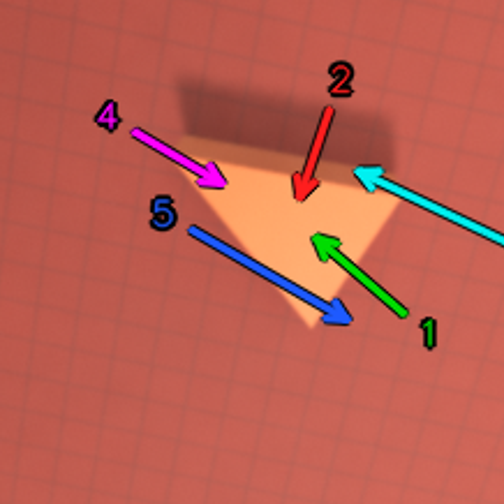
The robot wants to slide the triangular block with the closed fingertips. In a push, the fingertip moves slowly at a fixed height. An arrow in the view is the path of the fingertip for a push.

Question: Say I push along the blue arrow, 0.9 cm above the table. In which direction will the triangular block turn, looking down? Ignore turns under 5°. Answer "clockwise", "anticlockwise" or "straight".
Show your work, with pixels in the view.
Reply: The push goes from (192, 229) to (346, 319).
In the view, it goes mostly right.
The center of mass is at (296, 215). Projected to the push's height, it's at (297, 210).
The push's line passes below the center of mass.
Pushing right, below the center of mass, turns it counterclockwise.
Answer: anticlockwise
